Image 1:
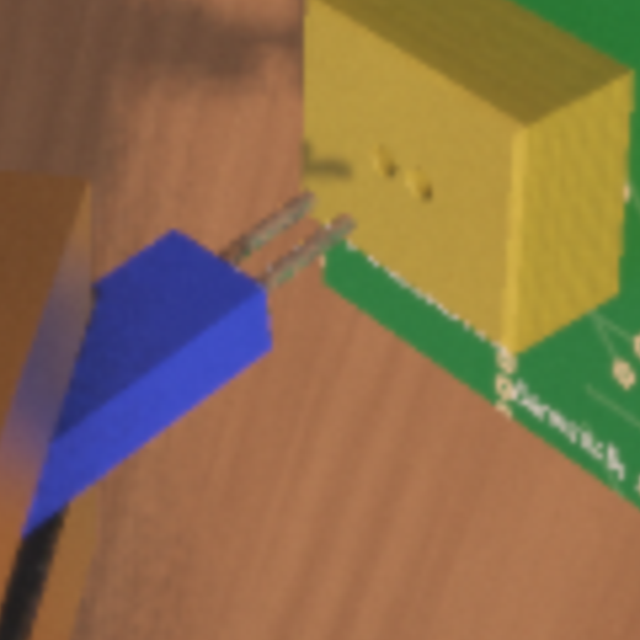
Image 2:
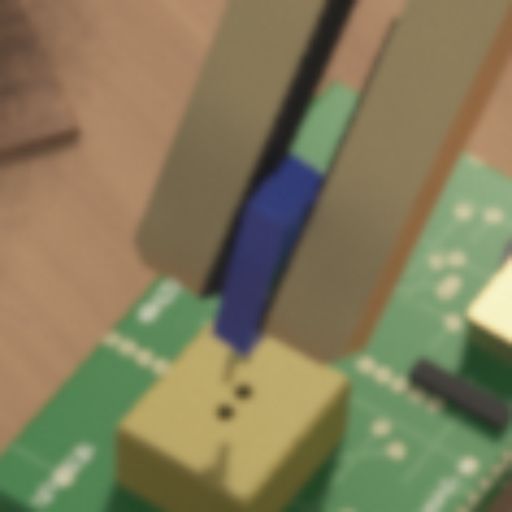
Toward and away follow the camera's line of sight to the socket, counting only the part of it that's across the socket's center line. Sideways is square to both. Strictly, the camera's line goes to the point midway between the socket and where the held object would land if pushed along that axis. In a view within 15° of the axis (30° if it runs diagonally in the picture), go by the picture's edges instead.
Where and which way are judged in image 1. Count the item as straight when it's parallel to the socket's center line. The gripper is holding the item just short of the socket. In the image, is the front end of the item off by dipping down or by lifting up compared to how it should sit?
up
